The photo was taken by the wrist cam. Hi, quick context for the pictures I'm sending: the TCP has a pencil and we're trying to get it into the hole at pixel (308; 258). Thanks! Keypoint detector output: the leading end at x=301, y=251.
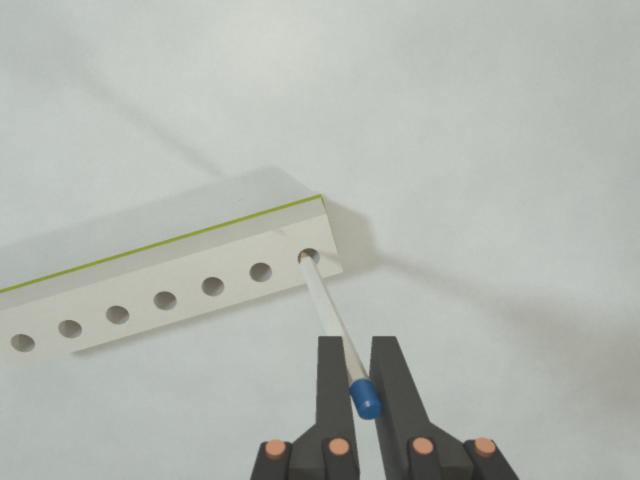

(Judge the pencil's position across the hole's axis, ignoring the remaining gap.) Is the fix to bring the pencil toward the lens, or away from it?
Away from the lens, 9 mm.
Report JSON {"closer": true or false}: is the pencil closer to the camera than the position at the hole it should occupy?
{"closer": true}
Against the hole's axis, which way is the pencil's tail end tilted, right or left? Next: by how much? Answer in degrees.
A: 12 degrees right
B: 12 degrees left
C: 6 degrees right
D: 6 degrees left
C
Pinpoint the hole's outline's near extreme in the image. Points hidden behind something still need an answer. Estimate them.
x=306, y=248
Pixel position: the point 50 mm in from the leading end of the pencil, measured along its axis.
x=322, y=299
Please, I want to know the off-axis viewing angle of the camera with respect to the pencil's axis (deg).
27 degrees
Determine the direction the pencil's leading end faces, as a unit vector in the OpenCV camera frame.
[-0.20, -0.40, 0.90]
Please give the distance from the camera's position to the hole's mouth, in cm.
25.4 cm
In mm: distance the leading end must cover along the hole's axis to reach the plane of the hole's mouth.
9 mm
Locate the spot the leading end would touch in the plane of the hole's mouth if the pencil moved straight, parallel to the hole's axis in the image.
x=300, y=244
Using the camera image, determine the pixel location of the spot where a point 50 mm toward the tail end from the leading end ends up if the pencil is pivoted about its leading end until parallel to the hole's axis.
x=311, y=301
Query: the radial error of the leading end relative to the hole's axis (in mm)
10 mm
